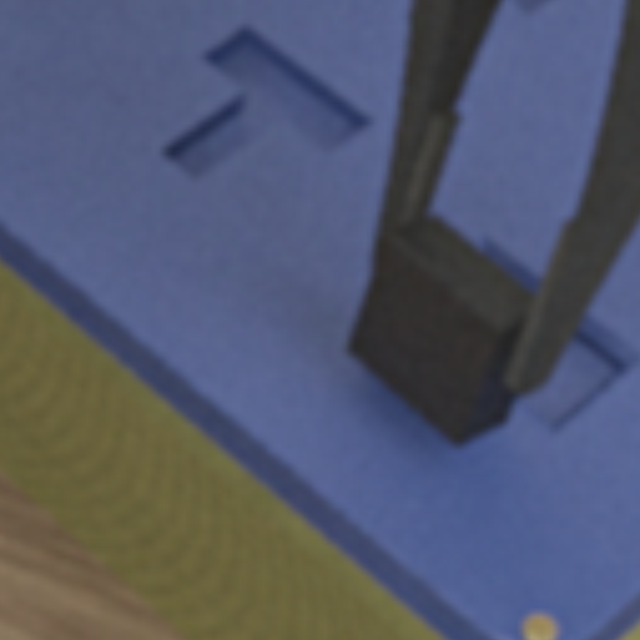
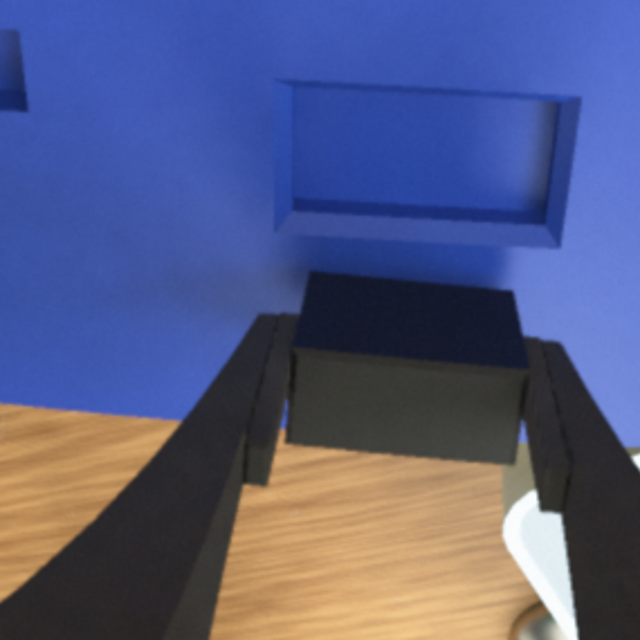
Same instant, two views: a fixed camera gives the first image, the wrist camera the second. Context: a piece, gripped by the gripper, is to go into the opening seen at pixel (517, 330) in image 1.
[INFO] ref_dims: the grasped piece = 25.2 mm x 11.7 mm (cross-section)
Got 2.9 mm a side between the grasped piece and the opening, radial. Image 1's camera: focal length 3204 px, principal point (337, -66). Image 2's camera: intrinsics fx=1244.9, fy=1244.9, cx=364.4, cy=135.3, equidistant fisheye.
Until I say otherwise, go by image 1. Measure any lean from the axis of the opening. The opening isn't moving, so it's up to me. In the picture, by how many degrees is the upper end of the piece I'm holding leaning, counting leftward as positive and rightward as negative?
-11.0°
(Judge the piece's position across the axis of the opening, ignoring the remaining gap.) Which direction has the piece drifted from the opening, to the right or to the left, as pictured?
It has drifted to the left.
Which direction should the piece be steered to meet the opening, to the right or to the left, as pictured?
It should be steered to the right.
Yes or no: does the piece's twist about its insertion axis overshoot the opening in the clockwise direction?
Yes
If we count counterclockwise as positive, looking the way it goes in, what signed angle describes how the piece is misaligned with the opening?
-2.7°
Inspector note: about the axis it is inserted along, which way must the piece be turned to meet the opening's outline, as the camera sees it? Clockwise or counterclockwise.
counterclockwise
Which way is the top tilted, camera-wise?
Away from the camera.
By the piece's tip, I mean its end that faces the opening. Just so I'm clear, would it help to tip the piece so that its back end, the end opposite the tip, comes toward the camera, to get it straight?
Yes
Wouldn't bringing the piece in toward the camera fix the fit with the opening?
No
